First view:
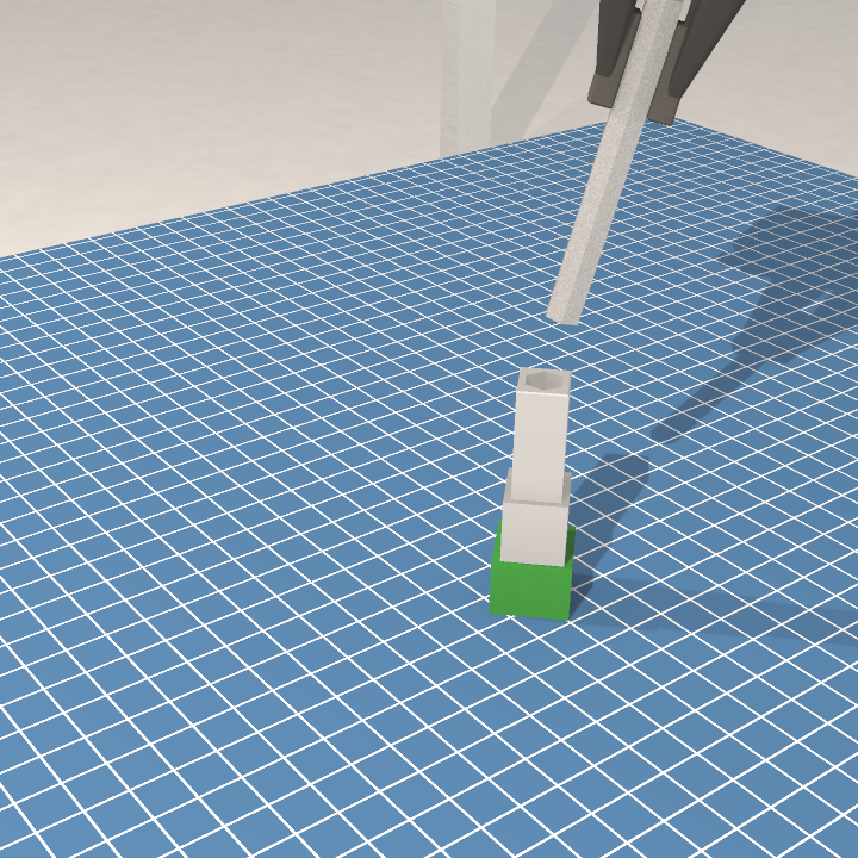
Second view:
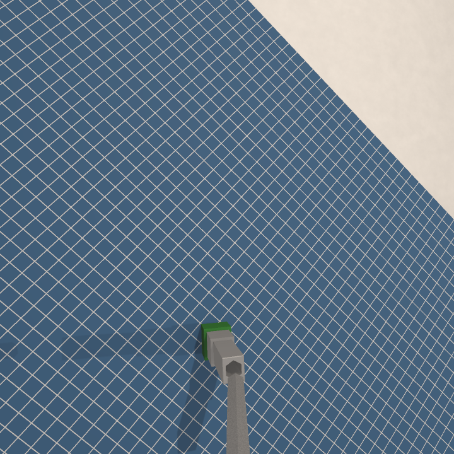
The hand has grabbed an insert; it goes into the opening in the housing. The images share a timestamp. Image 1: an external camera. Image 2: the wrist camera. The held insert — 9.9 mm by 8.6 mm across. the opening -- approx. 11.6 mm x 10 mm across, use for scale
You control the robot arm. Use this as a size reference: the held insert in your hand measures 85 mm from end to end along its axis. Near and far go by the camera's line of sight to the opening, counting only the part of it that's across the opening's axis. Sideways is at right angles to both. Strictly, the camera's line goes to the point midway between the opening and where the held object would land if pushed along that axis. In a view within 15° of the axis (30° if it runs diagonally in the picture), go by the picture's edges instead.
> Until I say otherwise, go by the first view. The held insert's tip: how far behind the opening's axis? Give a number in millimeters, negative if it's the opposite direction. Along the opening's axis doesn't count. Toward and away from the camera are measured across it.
-1.8

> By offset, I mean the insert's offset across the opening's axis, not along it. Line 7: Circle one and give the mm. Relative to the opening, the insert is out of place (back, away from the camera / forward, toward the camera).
Forward, toward the camera, 1.8 mm

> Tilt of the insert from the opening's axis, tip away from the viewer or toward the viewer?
Toward

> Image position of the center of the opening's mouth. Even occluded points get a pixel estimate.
[544, 380]

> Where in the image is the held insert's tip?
[561, 317]

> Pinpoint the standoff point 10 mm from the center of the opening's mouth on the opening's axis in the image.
[546, 346]

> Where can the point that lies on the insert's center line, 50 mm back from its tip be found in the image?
[621, 135]

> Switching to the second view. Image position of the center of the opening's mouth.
[233, 369]

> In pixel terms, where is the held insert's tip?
[235, 382]

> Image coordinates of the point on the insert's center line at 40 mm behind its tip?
[237, 438]

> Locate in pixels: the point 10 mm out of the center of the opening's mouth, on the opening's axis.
[237, 376]

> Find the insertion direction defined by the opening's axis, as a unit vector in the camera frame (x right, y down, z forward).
[-0.22, 0.10, 0.97]

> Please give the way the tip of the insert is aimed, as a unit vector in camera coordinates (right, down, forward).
[0.01, 0.00, 1.00]

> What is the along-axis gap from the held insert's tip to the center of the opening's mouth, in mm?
19.4 mm

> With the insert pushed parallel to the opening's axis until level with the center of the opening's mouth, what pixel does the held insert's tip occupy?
[227, 367]

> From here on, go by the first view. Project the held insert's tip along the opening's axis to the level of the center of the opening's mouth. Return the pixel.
[557, 384]

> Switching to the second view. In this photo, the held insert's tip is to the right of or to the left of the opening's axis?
Left

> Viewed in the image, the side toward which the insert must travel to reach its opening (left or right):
Right
